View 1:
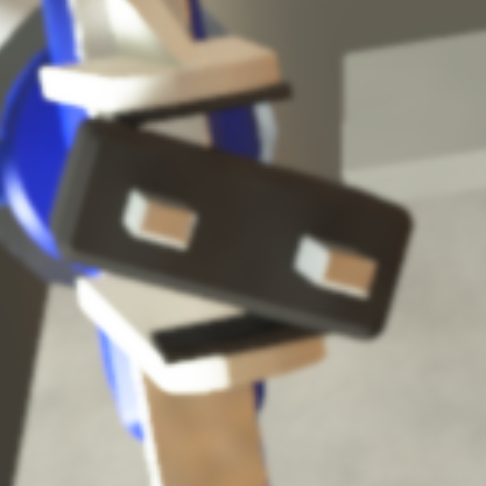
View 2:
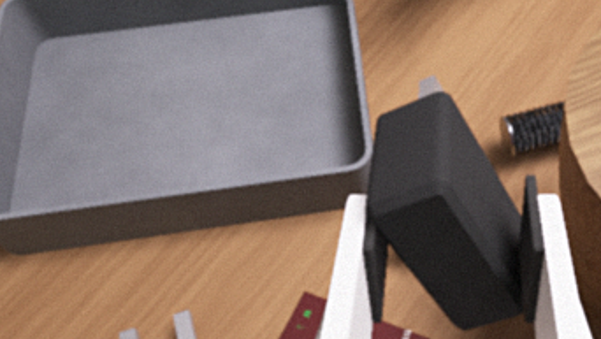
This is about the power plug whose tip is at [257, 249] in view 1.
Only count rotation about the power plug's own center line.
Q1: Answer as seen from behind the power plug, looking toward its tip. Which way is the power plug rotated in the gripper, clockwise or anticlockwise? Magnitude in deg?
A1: anticlockwise, 25.9 deg
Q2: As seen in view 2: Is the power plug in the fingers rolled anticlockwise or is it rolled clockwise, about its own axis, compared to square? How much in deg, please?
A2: anticlockwise, 25.9 deg
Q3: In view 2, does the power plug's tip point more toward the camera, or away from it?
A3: away
